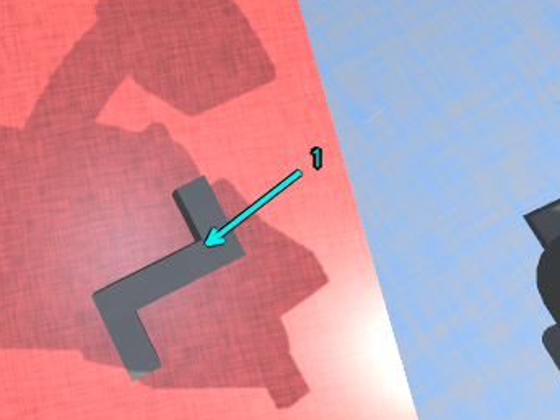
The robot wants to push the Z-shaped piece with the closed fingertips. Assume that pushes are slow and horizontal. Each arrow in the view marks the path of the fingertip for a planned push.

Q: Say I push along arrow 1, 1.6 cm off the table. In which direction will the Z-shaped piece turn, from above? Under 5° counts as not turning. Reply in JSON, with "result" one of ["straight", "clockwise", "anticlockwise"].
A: {"result": "straight"}

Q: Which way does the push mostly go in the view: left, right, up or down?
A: left
